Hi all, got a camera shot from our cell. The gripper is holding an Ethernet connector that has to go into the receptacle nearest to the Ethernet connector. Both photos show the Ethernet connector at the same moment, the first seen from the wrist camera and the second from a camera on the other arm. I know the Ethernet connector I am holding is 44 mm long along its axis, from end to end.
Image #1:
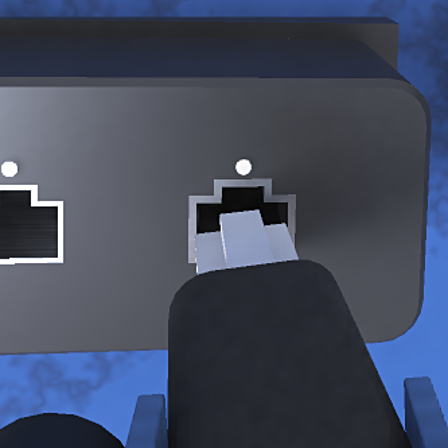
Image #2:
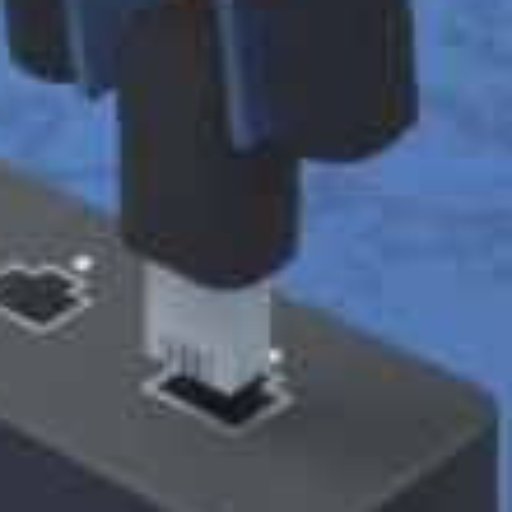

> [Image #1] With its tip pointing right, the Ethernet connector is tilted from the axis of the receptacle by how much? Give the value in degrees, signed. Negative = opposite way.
-4
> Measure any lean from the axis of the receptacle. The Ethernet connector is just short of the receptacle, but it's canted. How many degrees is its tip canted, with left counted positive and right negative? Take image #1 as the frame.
+4°
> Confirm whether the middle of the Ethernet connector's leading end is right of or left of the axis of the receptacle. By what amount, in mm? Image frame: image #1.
0 mm
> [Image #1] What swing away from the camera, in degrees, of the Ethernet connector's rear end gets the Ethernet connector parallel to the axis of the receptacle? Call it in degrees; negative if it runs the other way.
0
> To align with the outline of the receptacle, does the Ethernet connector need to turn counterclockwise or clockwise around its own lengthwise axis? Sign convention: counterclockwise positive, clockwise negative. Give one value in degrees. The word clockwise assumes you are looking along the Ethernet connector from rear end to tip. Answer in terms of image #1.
-4
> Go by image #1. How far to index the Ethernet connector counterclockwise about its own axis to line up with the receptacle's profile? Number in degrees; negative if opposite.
-4
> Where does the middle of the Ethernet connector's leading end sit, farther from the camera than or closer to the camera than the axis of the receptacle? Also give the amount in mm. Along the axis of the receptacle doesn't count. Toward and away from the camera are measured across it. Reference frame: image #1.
1 mm farther
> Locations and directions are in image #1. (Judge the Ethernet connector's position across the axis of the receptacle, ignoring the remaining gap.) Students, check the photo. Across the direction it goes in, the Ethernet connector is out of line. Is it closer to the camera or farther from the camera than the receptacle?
Farther
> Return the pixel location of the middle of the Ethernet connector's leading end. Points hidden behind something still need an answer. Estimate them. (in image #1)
[241, 252]
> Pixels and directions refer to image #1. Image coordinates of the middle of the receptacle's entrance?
[242, 228]
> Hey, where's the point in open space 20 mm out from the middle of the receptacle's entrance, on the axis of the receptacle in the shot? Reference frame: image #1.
[248, 319]
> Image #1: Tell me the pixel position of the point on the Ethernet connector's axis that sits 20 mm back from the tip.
[262, 354]
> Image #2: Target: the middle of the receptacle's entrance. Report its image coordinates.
[217, 393]
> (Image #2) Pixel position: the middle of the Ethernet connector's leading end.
[207, 361]
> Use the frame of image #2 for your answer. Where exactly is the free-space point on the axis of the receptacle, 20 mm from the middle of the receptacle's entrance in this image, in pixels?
[207, 235]
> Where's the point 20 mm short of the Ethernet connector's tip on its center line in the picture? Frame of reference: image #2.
[208, 204]
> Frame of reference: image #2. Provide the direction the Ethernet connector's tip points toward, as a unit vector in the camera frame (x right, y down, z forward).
[-0.04, 0.85, 0.53]
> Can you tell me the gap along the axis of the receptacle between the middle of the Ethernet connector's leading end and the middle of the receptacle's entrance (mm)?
5
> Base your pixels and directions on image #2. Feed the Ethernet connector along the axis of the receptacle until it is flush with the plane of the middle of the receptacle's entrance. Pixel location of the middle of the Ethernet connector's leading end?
[209, 396]
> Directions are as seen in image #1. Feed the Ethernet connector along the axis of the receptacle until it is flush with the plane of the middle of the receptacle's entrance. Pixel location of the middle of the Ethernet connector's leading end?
[240, 235]
